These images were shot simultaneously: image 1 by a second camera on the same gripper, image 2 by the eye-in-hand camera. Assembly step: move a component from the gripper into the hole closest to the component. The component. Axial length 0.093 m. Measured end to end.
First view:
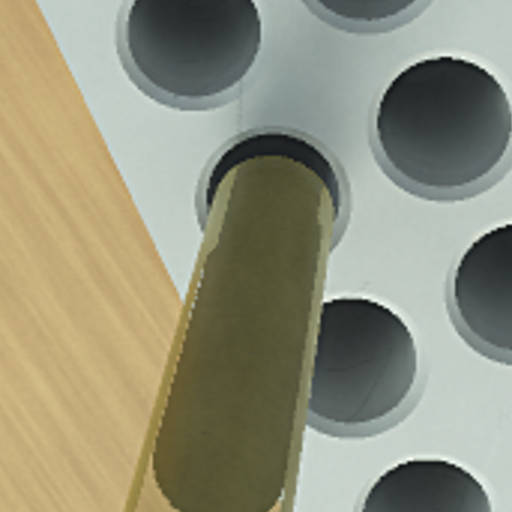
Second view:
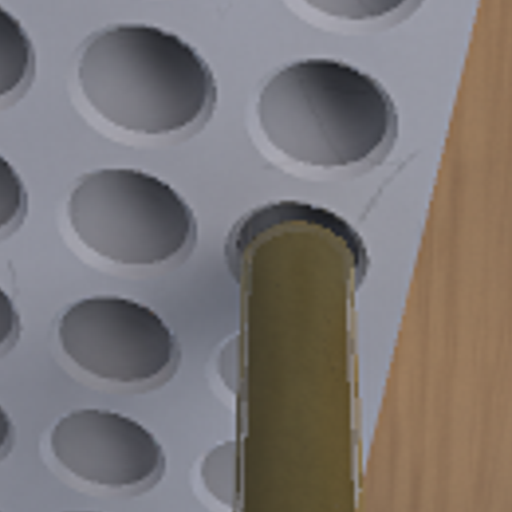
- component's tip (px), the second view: (297, 259)
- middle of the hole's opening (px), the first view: (273, 201)
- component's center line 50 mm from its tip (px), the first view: (220, 458)
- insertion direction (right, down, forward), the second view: [0.14, -0.59, 0.80]
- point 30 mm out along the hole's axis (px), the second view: (258, 451)
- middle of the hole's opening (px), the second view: (296, 257)
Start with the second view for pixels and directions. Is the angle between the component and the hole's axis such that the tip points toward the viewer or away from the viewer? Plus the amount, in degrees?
away, 1.1°
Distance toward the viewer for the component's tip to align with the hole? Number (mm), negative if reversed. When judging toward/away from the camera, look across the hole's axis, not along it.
-0.5
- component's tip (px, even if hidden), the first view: (274, 209)
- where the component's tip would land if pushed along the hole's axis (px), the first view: (273, 206)
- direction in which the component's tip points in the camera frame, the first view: [0.14, -0.19, 0.97]
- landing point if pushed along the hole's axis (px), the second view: (298, 254)
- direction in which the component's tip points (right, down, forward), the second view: [0.01, -0.59, 0.80]
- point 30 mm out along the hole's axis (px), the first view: (280, 312)
